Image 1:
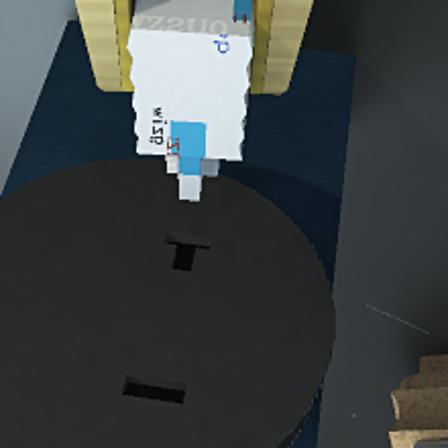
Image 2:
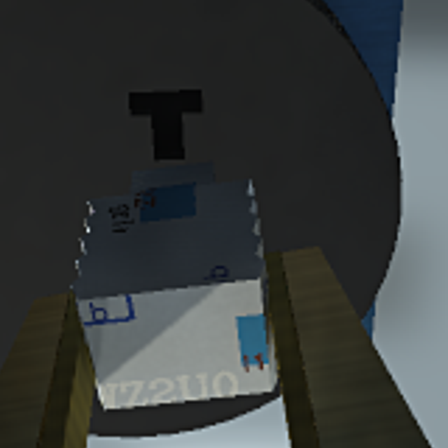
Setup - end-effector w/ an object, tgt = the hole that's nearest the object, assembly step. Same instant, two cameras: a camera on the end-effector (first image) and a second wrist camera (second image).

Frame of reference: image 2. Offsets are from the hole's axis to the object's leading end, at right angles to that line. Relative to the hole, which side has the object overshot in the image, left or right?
Right
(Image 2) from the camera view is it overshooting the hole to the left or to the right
to the right
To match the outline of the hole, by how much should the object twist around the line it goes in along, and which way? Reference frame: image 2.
Clockwise, 5°.
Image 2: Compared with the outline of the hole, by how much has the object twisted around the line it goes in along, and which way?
Anticlockwise, 5°.
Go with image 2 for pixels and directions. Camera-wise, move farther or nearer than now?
Nearer
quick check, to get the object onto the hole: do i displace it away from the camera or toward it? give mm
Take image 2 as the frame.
toward the camera, 1.7 mm
